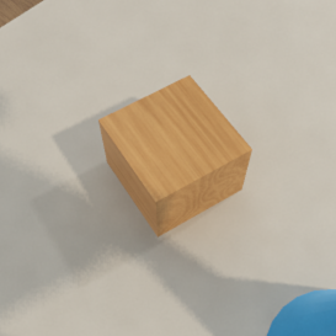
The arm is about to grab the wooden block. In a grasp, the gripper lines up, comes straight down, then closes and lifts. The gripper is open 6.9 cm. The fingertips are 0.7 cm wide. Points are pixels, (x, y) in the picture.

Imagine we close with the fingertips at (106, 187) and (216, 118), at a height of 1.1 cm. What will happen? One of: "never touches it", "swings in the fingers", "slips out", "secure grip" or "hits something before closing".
secure grip
